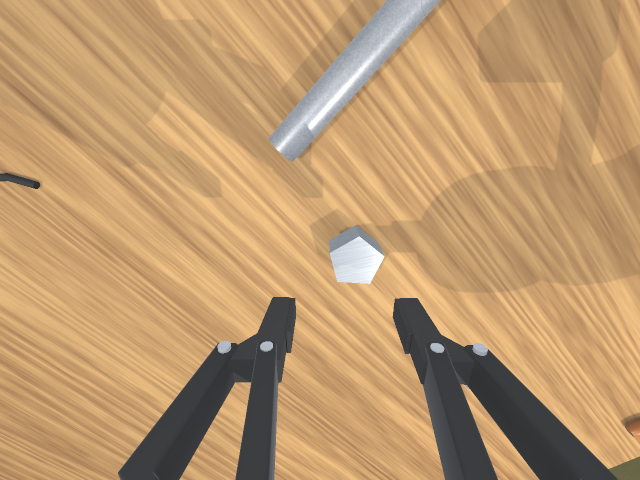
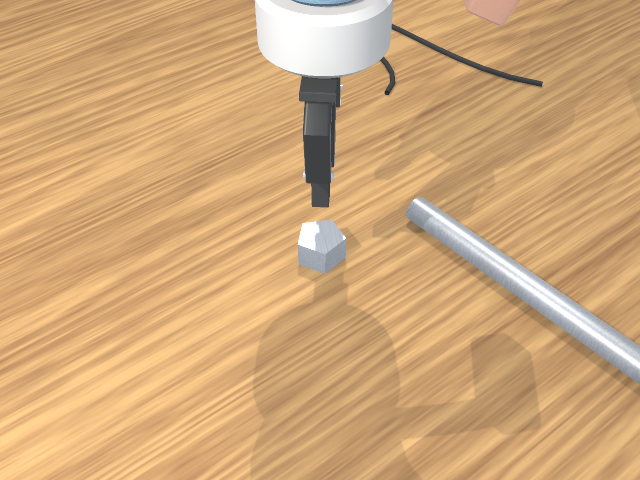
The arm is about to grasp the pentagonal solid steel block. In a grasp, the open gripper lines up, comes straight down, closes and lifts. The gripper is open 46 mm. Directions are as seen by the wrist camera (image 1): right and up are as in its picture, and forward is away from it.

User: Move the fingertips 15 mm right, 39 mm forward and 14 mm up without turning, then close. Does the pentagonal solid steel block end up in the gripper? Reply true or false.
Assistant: false

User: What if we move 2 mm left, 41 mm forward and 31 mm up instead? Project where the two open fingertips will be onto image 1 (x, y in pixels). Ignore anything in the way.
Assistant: (297, 241) and (372, 241)

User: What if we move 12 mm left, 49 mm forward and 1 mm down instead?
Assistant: (284, 291) and (356, 292)

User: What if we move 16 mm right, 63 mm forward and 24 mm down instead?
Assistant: (327, 321) and (394, 321)

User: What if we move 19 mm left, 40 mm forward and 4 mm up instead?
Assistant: (269, 285) and (345, 286)

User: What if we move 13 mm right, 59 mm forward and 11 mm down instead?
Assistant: (321, 303) and (390, 303)

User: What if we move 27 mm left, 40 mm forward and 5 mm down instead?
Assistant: (257, 300) and (333, 301)

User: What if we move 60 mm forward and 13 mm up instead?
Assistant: (303, 267) and (371, 267)
